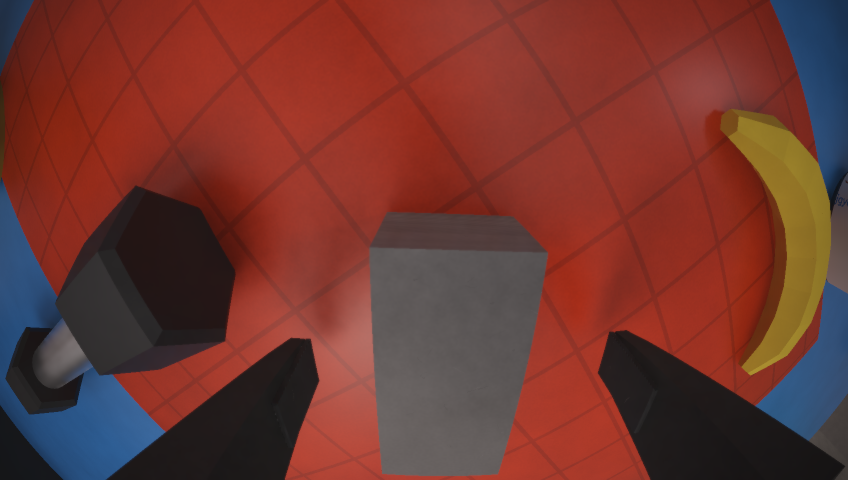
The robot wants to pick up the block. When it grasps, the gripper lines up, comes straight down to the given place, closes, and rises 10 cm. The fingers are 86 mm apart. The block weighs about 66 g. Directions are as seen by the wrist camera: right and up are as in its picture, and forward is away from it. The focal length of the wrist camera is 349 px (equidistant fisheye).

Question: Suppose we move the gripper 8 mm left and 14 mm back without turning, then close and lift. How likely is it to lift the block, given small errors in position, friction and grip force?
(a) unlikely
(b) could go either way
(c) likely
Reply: c

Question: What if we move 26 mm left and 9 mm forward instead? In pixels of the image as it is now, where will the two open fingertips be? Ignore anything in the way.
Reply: (252, 345) and (517, 350)

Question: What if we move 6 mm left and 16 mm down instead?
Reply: (302, 406) and (581, 402)

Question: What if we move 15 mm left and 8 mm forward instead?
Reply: (279, 348) and (548, 349)

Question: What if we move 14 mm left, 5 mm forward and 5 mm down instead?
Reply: (280, 365) and (555, 365)

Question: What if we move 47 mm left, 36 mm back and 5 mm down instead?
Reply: (117, 397) and (464, 451)
